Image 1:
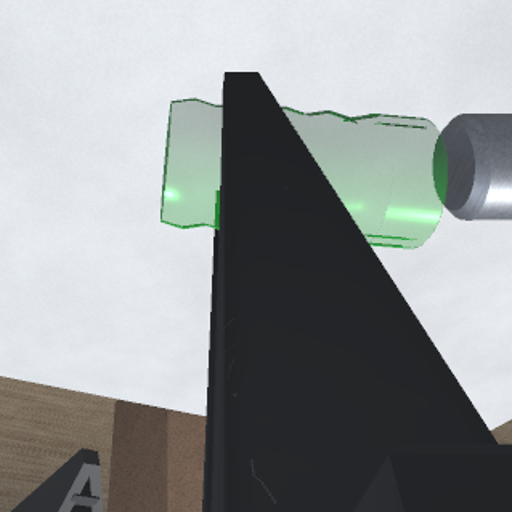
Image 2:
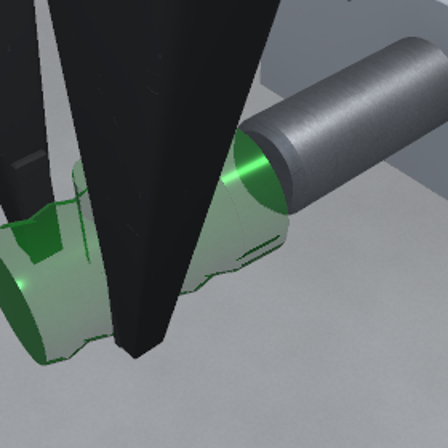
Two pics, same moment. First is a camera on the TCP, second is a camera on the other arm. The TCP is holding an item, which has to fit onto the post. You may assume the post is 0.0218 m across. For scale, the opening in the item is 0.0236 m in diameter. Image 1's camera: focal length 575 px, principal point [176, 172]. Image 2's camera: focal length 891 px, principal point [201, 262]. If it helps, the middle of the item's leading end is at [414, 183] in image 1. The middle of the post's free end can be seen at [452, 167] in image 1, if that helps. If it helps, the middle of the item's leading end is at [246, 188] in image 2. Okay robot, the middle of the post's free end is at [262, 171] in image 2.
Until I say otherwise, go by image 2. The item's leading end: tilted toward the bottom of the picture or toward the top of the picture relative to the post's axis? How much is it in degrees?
3° down
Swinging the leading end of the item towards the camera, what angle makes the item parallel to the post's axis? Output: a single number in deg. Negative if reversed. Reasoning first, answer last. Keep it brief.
Leading end at [246, 188]
50 mm back along its center line: [18, 300]
If it were straight, that would be at [30, 310]
The difference has a component of 7.1 px further from the camera
At about 1.63 px/mm, that's 7.1 / 1.63 = 4.4 mm
Its rear end leans asin(4.4 / 50) = 5° that way, so its leading end points nearer to the camera
Answer: -5
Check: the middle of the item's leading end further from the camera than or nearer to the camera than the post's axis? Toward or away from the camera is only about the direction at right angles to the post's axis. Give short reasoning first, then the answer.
Image 2: leading end at [246, 188], post at [262, 171]
Image 1: leading end at [414, 183], post at [452, 167]
Let g be the gap along the axis, d the offset away from image 2's camera, and s the offset downward in image 2
s ≈ 1.4 mm
In image 2 it looks 4.4 mm out along the axis: 0.83 g + 0.55 d = 4.4
In image 1 it looks 3.3 mm across the axis (down is positive): -0.99 d + 0.12 s = 3.3
Solving: g = 7.4 mm, d = -3.2 mm
Answer: Nearer
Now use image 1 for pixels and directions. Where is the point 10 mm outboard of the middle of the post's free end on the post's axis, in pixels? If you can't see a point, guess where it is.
[403, 167]
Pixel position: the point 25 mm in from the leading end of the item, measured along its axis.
[294, 172]
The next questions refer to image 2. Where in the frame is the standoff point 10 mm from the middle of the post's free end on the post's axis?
[225, 191]
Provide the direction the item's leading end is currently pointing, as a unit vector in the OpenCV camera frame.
[0.82, -0.43, 0.38]
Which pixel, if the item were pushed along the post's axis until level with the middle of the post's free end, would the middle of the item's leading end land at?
[273, 172]
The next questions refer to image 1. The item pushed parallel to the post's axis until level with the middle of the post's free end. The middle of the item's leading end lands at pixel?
[449, 183]
